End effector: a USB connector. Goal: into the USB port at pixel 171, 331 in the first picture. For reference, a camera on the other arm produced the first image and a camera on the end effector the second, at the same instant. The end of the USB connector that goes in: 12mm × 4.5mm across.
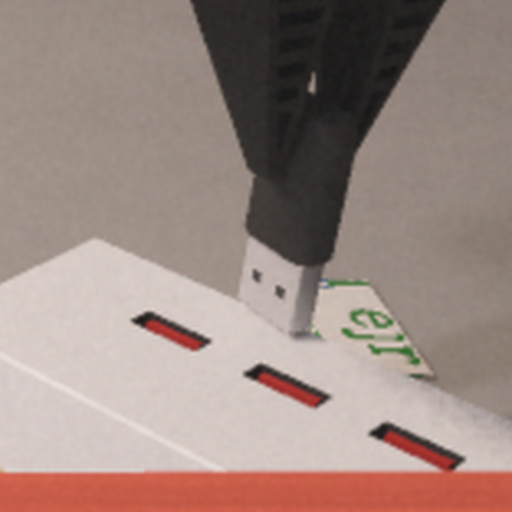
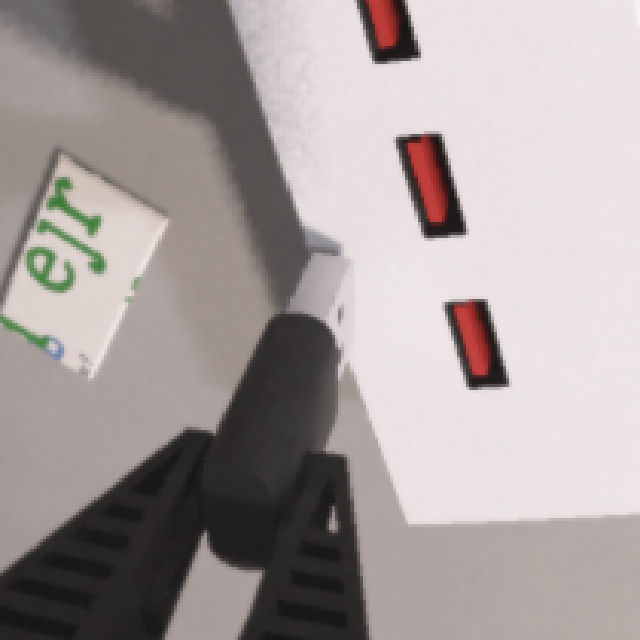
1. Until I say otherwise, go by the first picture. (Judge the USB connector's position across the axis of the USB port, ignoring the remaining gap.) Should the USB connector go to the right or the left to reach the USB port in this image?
The left
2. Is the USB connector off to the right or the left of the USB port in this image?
The right
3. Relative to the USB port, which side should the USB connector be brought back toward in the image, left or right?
Left
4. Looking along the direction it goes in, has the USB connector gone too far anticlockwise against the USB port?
No
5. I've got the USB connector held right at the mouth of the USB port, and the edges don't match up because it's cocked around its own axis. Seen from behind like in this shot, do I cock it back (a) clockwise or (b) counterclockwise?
b
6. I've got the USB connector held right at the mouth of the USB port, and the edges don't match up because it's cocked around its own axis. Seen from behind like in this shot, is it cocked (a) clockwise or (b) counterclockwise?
a
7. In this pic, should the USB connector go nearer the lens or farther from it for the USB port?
Nearer
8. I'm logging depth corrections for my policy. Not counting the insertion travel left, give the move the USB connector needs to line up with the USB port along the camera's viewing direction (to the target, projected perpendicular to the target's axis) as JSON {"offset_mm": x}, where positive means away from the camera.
{"offset_mm": -7.2}
